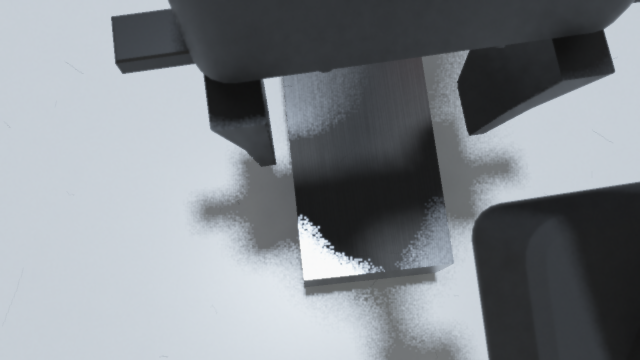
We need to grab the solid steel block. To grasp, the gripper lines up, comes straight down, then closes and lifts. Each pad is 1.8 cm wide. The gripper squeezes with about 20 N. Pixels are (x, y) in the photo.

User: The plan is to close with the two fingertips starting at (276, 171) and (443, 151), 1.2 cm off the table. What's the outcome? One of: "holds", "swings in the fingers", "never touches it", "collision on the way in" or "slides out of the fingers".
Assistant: holds
